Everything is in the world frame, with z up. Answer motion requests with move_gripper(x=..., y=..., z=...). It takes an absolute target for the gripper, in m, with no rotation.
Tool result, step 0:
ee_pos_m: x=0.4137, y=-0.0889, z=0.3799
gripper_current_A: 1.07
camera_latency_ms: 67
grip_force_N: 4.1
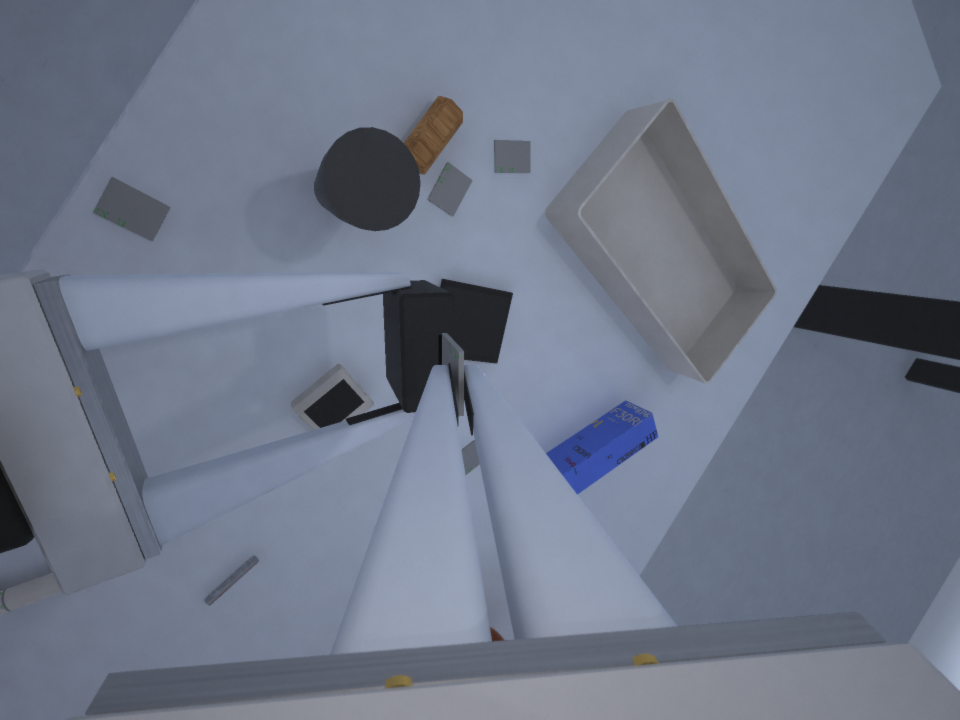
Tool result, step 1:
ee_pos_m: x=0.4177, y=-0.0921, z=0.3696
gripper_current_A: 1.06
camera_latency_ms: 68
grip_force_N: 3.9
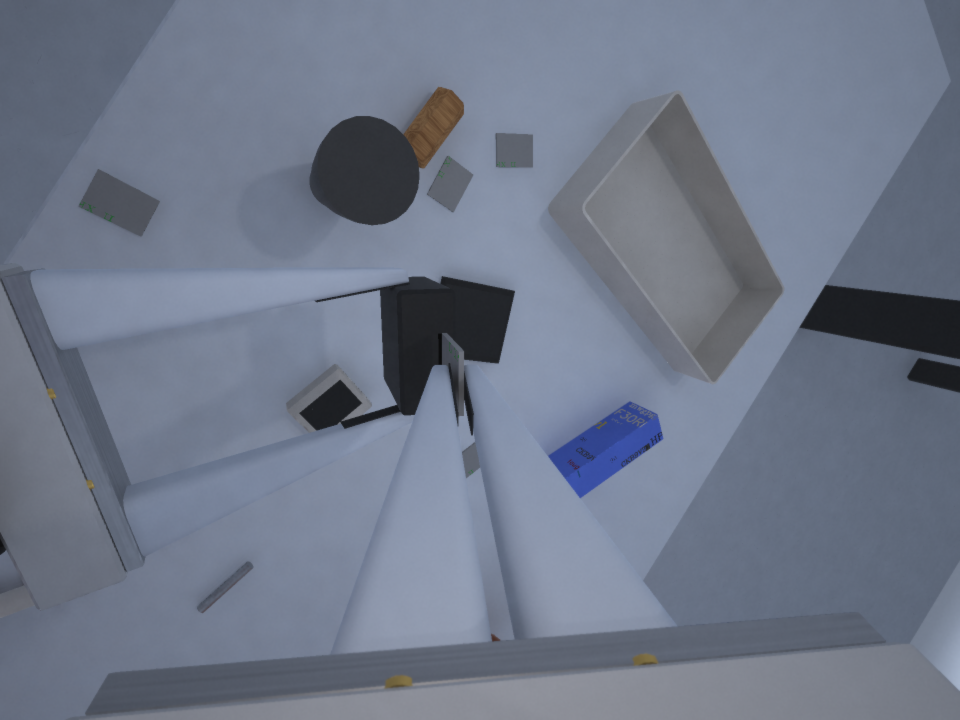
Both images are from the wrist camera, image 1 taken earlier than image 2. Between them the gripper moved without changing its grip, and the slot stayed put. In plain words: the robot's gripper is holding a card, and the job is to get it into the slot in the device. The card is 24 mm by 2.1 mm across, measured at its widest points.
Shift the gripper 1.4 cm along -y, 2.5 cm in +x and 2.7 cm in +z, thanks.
move_gripper(x=0.4427, y=-0.1061, z=0.3966)
